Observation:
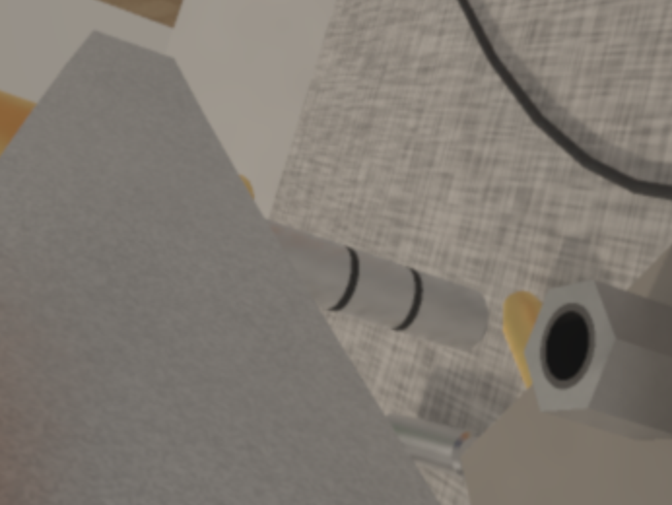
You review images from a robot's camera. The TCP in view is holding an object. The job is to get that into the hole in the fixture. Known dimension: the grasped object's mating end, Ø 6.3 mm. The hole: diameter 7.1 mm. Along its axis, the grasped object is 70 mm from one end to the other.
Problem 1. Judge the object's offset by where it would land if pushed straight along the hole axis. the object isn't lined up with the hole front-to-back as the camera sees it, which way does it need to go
forward, toward the camera
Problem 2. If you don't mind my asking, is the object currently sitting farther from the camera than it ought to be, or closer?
farther
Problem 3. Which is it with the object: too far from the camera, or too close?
Too far from the camera, 2.6 mm.
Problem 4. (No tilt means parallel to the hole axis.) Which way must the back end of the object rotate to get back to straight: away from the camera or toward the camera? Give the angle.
Away from the camera, 5°
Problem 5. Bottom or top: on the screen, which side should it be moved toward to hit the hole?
top
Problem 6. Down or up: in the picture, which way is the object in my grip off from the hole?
down
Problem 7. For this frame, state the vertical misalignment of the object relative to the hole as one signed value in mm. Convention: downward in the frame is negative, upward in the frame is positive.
-0.6 mm
